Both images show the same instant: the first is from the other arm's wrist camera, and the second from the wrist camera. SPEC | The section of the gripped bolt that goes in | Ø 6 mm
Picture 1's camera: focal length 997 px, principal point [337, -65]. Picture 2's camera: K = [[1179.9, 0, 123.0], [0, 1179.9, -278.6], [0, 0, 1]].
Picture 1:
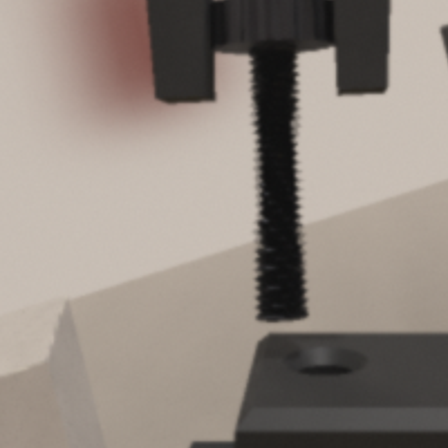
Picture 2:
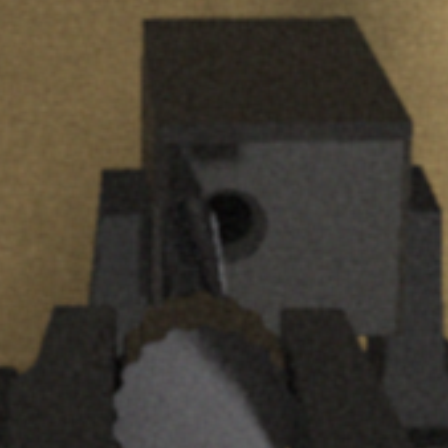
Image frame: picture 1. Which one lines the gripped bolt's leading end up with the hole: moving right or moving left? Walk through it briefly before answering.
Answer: Leading end at [282, 318], hole at [325, 360]
Gap along the axis ≈ 3.6 mm
Pushed straight in, it lands at [282, 352]
Its miss has a component of 43.5 px left
Scale that way ≈ 9.38 px/mm
Offset = 43.5 / 9.38 = 4.6 mm
So: right

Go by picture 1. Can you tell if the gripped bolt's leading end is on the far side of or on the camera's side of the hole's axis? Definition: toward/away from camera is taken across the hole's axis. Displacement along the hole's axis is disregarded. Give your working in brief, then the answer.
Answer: Picture 1: leading end at [282, 318], hole at [325, 360]
Picture 2: leading end at [187, 222], hole at [227, 226]
Let g be the gap along the axis, d the offset away from picture 1's camera, and s the offset to the right in picture 1
s ≈ -4.6 mm
In picture 1 it looks 4.3 mm out along the axis: 0.95 g + 0.3 d + 0.01 s = 4.3
In picture 2 it looks -1.1 mm out along the axis: 0.53 g - 0.83 d + 0.15 s = -1.1
Solving: g = 3.7 mm, d = 2.8 mm
So: far side

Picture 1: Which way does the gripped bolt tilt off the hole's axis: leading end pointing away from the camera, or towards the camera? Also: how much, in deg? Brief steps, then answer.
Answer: If it were straight, the gripped bolt would be seen about 75° from end-on
It's seen about 83° from end-on
Its rear end leans 83 - 75 = 8° away from the camera, so its leading end points towards the camera
So: 8 degrees towards

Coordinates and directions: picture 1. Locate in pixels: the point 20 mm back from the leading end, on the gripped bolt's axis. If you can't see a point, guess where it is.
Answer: [276, 130]

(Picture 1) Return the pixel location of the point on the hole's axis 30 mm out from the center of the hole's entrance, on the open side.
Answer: [325, 73]

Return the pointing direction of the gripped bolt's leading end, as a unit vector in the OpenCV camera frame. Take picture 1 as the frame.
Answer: [0.05, 0.97, -0.23]

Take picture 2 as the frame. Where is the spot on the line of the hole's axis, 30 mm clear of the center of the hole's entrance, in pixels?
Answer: [268, 427]

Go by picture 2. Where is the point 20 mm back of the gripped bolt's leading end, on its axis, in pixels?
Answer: [196, 319]

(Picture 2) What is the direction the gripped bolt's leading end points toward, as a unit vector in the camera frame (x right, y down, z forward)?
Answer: [0.01, -0.01, 1.00]

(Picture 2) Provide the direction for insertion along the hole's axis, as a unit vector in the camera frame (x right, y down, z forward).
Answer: [-0.03, -0.15, 0.99]

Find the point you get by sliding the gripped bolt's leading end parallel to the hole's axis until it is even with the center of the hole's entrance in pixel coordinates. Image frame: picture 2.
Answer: [184, 204]
